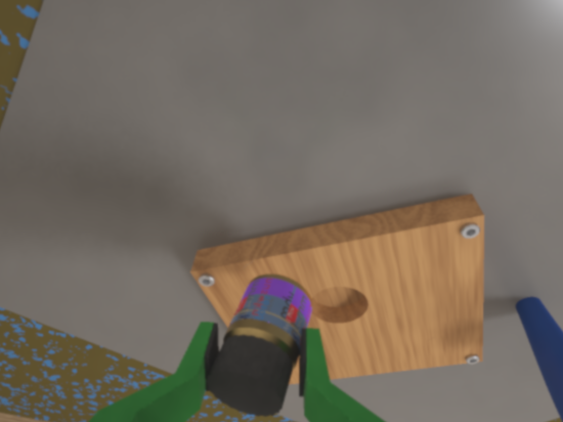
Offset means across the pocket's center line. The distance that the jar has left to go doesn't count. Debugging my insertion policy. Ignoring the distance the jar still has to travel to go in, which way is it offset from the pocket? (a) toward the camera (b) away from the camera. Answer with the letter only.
a
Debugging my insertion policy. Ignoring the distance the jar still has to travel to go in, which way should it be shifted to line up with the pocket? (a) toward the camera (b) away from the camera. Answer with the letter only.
b
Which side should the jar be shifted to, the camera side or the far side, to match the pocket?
The far side, 36.0 mm.
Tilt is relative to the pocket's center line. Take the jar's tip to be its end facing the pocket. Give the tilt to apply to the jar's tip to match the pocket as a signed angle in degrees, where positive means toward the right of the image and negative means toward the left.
-13°
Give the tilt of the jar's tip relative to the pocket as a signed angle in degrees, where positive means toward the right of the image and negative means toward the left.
+13°
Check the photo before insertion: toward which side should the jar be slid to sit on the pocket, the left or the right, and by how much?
The right, 23.5 mm
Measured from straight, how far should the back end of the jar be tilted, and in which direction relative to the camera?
2°, away from the camera
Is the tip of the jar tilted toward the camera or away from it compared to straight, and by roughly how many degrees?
Away from the camera, 2°
